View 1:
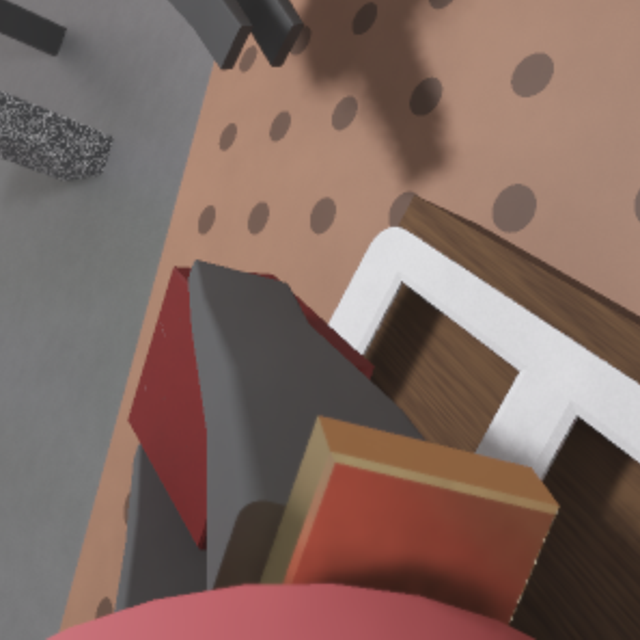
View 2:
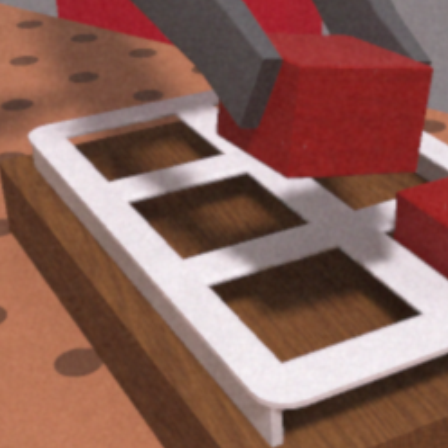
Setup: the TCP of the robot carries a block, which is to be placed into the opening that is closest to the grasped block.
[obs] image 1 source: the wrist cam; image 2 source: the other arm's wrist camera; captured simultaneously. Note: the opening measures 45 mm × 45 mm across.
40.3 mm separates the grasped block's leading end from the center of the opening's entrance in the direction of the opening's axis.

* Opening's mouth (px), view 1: [410, 397]
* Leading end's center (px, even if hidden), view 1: [293, 395]
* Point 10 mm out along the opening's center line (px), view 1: [382, 389]
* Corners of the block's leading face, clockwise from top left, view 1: [275, 277], [374, 367], [315, 531], [230, 417]
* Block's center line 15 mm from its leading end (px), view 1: [237, 395]
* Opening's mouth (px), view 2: [312, 296]
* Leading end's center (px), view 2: [313, 154]
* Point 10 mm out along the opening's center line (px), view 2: [312, 265]
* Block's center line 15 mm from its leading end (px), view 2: [321, 99]
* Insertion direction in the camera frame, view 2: [0.00, 0.85, 0.52]
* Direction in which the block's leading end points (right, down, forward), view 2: [-0.13, 0.92, 0.37]
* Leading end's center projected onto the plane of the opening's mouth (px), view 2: [314, 281]
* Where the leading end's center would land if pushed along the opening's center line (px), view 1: [418, 428]

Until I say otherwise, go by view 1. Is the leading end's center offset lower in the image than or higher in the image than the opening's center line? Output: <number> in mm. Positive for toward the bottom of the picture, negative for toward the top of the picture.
7

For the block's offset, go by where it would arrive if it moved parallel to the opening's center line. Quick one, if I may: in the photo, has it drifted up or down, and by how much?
Down, 7 mm

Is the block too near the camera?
Yes

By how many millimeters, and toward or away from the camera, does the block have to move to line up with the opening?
4 mm away from the camera.

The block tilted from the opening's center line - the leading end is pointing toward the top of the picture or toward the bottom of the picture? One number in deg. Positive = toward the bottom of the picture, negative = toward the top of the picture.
-12

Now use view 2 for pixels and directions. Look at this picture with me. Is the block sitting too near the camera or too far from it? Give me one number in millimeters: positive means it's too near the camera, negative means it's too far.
-8 mm
